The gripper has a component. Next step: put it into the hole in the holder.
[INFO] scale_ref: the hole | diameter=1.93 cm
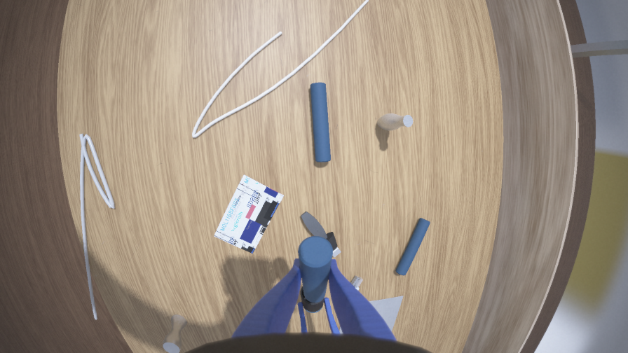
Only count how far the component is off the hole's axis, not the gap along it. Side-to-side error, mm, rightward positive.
1.7 mm
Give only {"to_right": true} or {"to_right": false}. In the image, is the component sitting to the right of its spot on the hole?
{"to_right": true}
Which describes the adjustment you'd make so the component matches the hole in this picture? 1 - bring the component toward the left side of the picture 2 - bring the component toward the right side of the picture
1
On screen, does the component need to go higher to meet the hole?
Yes
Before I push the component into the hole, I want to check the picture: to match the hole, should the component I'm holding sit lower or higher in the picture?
higher
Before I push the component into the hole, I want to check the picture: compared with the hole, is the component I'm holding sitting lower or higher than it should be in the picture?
lower
